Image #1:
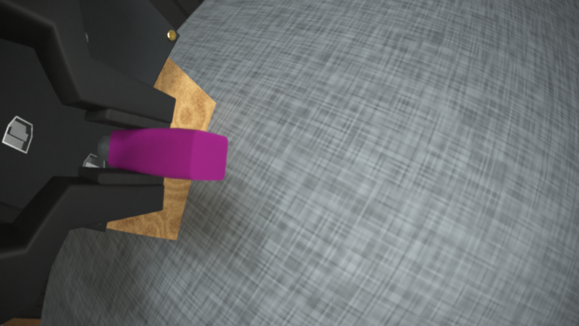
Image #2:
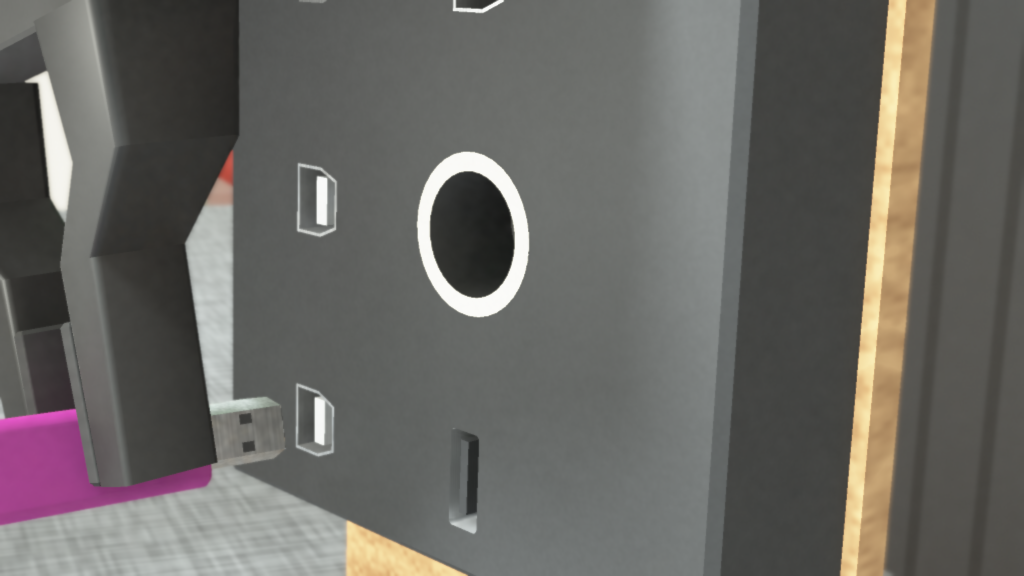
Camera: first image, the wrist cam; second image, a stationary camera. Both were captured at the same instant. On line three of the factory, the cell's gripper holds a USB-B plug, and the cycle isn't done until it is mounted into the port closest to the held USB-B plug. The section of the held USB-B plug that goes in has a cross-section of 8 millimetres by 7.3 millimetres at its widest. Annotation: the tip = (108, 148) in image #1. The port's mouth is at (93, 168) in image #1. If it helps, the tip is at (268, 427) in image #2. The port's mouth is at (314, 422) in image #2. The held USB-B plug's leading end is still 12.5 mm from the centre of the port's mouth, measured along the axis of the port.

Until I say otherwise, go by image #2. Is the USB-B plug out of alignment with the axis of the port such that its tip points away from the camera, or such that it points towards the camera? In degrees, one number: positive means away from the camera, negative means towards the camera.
1
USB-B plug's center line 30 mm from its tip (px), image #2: (53, 462)
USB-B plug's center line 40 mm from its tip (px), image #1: (191, 155)
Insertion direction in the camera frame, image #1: [-0.93, -0.09, 0.36]

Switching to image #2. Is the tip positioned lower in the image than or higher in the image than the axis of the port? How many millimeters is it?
Higher, 0.6 mm

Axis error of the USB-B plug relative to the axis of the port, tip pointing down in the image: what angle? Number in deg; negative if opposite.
2

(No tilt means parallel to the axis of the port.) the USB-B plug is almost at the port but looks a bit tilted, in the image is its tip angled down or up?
its tip is angled down.

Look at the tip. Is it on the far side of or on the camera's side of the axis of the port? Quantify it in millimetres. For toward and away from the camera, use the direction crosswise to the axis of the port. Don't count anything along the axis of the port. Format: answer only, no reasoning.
Camera's side, 7.5 mm
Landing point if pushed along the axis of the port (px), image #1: (92, 146)
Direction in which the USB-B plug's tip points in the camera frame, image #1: [-0.91, -0.08, 0.40]
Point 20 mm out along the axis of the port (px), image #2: (189, 449)
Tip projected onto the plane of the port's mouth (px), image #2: (345, 411)

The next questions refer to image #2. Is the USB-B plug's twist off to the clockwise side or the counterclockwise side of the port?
counterclockwise
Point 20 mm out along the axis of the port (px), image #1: (120, 175)
